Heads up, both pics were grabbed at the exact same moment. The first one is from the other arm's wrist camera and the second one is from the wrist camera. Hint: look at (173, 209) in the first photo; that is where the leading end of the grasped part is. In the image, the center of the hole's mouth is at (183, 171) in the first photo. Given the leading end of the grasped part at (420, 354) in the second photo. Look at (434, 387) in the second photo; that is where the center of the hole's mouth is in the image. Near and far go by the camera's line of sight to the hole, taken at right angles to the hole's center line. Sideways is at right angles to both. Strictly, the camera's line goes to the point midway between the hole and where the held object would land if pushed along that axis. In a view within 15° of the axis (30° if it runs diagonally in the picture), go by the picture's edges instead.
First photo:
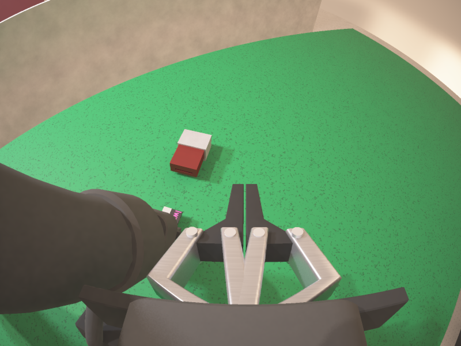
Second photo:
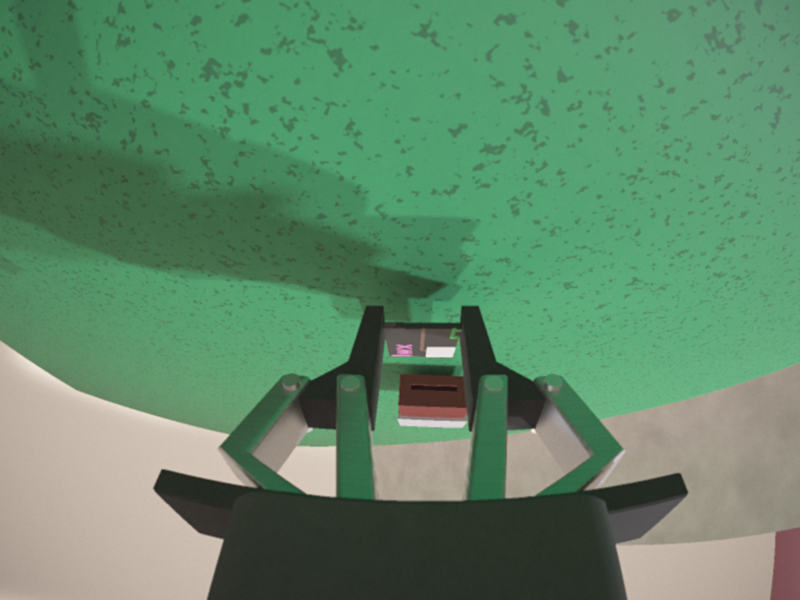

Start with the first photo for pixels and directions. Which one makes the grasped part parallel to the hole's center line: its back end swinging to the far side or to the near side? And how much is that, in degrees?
Far side, 2 deg

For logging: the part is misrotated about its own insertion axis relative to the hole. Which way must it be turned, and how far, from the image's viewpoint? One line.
clockwise 2 degrees

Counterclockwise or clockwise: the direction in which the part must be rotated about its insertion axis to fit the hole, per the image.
clockwise
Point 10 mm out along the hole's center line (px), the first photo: (181, 177)
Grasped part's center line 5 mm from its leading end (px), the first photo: (171, 212)
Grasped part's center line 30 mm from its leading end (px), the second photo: (422, 327)
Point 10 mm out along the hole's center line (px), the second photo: (434, 383)
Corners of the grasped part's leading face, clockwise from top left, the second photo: (389, 351), (452, 351), (452, 357), (389, 356)
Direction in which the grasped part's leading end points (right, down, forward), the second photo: [0.03, 0.43, 0.90]
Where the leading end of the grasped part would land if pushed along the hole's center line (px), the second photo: (420, 388)
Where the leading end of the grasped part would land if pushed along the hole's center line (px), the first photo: (188, 172)

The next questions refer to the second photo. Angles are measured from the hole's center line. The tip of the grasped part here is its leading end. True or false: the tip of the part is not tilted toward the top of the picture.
False

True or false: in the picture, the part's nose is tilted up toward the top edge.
True
